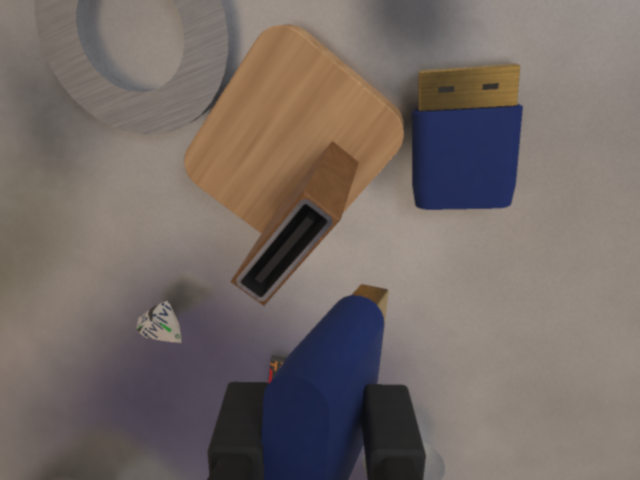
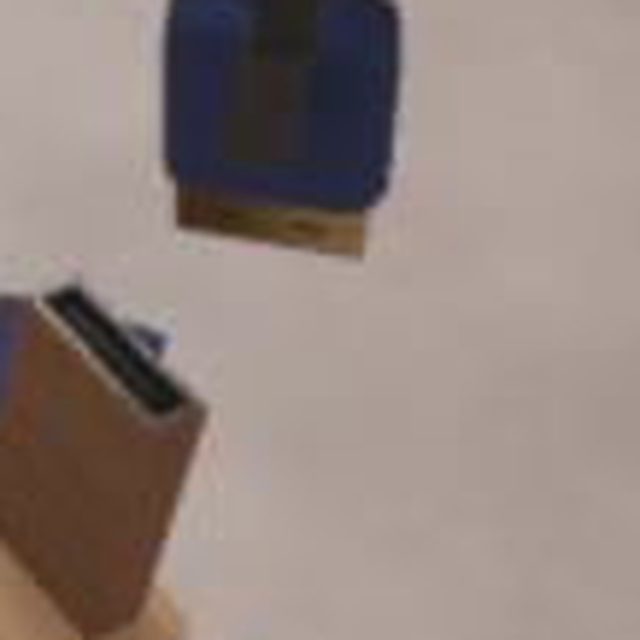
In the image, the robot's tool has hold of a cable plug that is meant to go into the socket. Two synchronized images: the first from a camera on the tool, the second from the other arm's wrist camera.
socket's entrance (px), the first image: (282, 253)
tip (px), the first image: (368, 343)
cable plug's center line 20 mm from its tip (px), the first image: (336, 395)
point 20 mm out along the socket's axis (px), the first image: (255, 304)
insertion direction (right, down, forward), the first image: [0.16, -0.43, 0.89]
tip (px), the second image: (272, 228)
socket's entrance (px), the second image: (114, 350)
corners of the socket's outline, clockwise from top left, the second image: (39, 298), (75, 283), (192, 403), (154, 419)
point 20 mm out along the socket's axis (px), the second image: (147, 230)
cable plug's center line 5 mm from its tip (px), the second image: (273, 202)
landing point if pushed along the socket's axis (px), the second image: (253, 284)
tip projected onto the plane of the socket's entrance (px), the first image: (371, 316)
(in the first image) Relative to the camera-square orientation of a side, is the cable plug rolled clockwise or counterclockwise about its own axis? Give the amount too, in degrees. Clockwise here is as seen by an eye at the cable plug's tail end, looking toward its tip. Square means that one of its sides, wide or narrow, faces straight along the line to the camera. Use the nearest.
22° counterclockwise
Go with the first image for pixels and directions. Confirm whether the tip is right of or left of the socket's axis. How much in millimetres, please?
22.4 mm right
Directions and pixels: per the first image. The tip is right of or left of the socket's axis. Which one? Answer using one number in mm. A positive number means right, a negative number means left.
+22.4
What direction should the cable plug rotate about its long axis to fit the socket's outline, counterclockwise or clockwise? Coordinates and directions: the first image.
clockwise
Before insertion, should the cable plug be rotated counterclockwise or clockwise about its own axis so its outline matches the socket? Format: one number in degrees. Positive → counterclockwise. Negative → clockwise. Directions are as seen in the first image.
-36
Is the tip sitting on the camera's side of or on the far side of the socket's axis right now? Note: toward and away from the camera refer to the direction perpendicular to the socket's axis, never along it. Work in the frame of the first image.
far side
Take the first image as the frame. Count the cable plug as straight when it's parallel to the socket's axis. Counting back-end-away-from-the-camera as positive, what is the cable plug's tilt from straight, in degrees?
-7 degrees
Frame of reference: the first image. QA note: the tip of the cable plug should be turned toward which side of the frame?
Left
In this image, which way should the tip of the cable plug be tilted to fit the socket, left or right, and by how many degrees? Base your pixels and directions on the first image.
Left, 14 degrees
